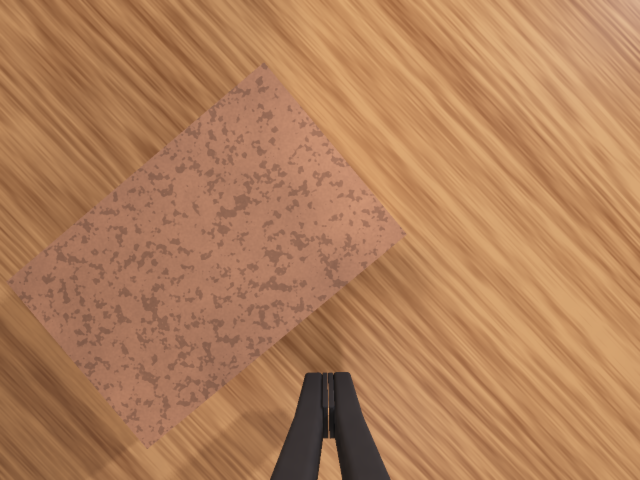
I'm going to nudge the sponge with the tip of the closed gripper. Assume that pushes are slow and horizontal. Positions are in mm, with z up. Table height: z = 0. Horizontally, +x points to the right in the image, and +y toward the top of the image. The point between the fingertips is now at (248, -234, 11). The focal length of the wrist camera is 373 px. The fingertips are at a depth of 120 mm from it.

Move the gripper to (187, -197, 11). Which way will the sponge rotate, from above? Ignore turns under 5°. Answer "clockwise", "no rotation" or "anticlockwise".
clockwise

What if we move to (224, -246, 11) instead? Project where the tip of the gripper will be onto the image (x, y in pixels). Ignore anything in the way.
(253, 422)

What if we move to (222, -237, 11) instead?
(246, 396)

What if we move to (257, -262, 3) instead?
(354, 455)
